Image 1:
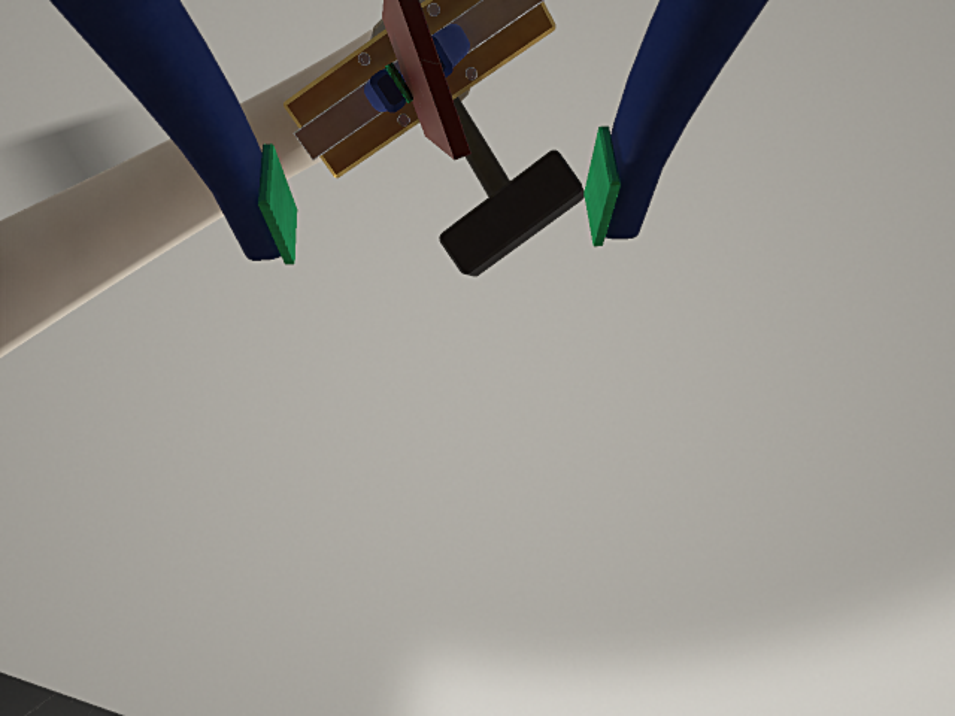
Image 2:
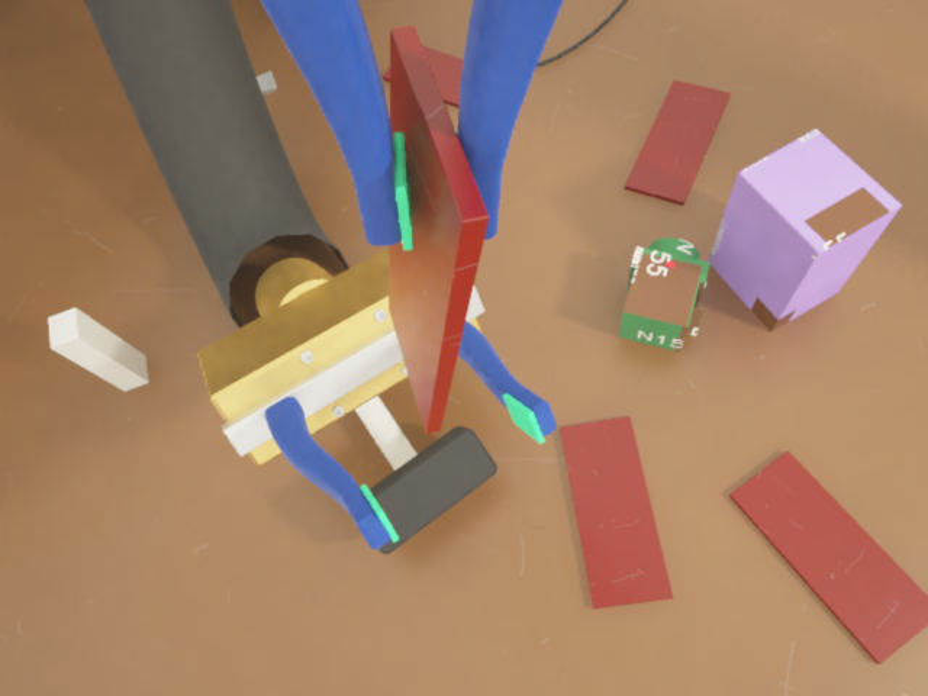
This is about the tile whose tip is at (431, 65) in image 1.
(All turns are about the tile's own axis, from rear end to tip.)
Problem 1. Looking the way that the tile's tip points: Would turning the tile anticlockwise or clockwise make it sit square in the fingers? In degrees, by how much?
clockwise, 13°

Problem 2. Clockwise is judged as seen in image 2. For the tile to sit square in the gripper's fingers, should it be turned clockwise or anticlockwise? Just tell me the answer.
clockwise
